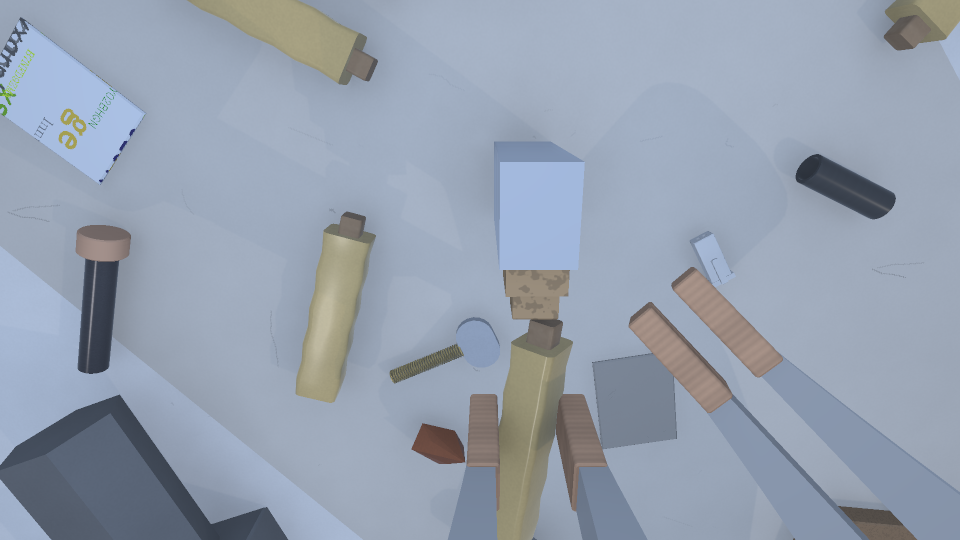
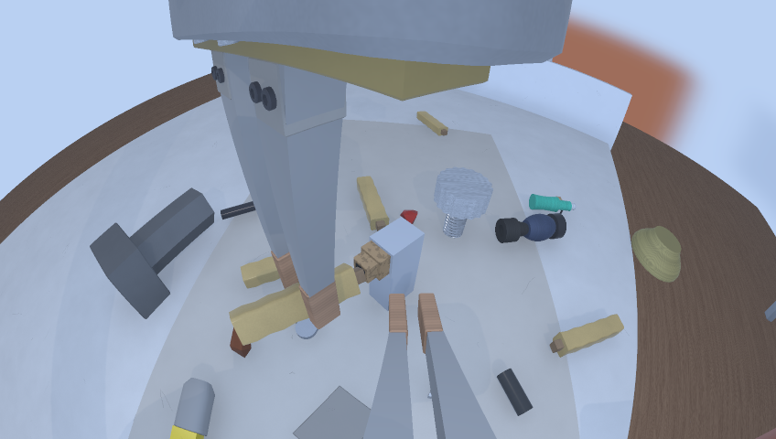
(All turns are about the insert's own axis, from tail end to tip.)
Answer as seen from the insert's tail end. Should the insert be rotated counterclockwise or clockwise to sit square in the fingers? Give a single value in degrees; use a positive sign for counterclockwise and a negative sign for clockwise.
-31
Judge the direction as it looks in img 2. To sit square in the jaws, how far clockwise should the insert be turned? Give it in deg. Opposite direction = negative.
31
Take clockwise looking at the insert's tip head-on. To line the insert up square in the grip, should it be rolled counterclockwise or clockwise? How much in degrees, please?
31° counterclockwise
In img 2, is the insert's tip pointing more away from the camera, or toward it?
away
